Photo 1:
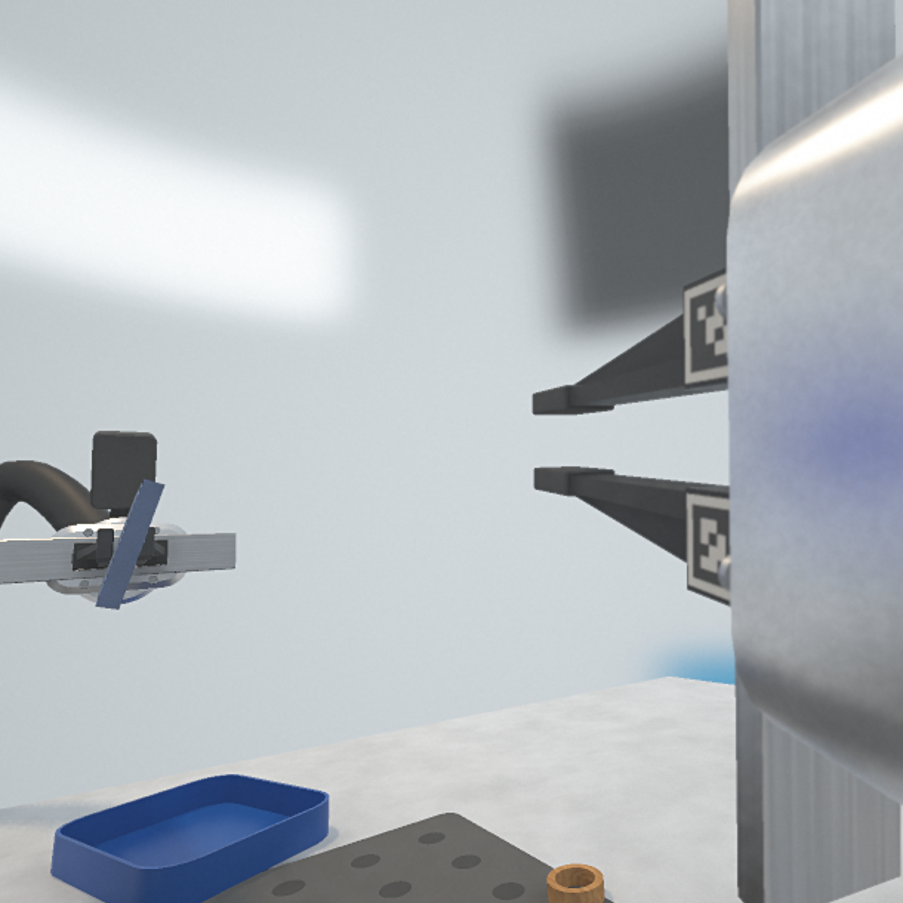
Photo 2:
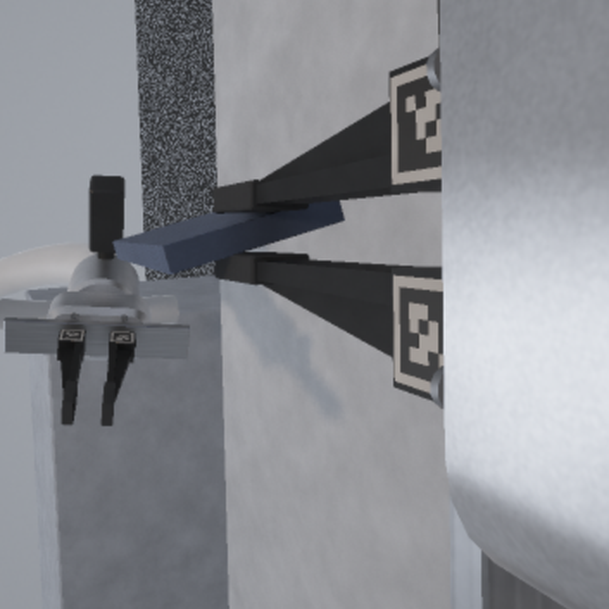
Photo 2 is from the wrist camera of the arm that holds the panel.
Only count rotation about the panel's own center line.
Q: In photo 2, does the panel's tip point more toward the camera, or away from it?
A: Away
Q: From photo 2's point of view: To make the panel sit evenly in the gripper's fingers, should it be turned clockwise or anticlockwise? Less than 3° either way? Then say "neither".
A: Clockwise
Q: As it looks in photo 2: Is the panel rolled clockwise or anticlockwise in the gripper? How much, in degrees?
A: 15° anticlockwise
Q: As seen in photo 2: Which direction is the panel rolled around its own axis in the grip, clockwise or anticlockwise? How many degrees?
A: 15° anticlockwise
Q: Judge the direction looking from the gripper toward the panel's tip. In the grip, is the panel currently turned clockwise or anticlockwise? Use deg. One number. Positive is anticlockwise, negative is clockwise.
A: 15
